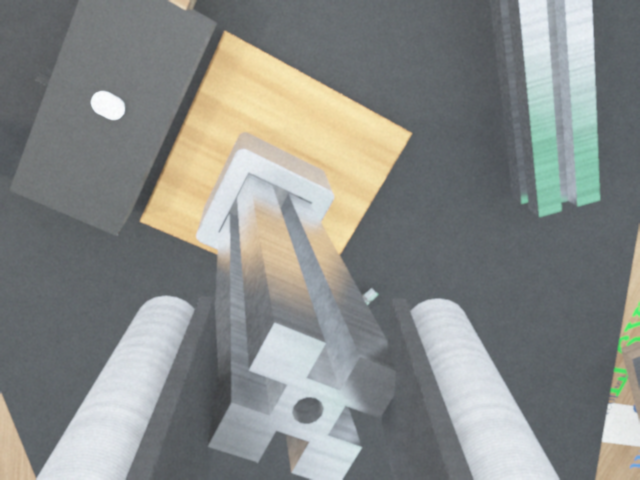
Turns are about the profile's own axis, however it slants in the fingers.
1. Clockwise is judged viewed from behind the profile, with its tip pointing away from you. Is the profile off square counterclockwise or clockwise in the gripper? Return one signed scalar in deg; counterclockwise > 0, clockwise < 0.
-27
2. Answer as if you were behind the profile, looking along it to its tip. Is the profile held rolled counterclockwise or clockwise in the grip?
Clockwise
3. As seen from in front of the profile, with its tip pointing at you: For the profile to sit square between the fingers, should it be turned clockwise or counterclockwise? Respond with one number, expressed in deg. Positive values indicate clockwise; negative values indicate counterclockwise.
27
